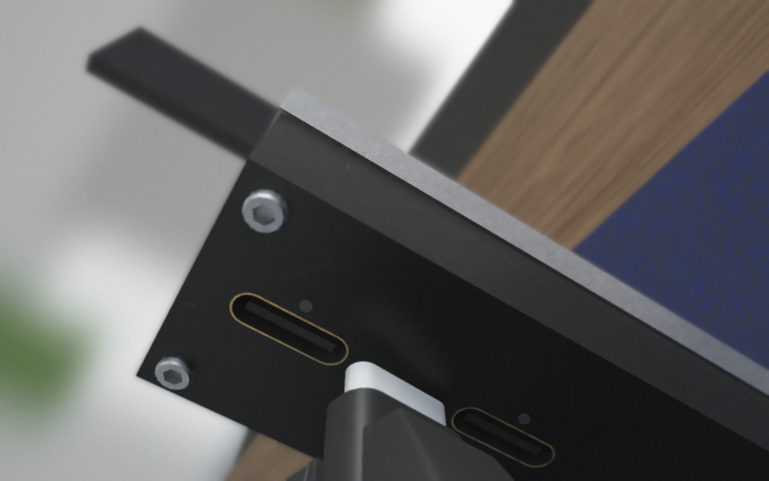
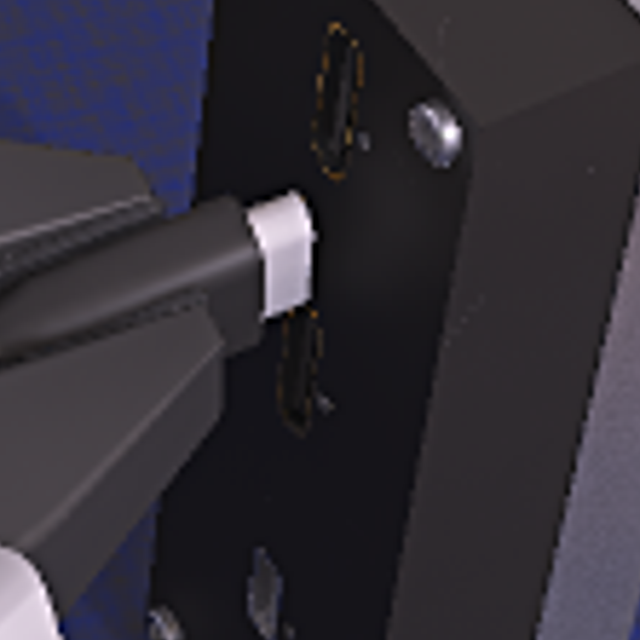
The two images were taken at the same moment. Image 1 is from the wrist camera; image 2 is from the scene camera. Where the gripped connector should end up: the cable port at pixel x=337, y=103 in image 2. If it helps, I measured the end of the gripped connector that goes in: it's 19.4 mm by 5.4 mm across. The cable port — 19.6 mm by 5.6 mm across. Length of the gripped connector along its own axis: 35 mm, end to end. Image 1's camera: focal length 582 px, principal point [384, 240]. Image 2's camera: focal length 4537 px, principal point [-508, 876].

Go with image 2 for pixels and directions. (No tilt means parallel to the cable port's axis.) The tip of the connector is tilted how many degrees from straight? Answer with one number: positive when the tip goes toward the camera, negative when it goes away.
+11.9°
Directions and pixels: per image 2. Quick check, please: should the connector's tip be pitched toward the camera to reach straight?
No
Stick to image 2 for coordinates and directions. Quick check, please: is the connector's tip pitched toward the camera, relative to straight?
Yes
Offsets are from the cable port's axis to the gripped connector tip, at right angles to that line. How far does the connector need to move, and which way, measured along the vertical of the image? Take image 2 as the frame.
12.2 mm toward the top
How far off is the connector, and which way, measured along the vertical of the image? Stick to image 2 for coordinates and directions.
12.2 mm toward the bottom
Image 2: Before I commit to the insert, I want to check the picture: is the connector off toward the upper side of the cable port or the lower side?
It's off toward the lower side in the picture.
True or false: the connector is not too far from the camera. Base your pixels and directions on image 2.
False
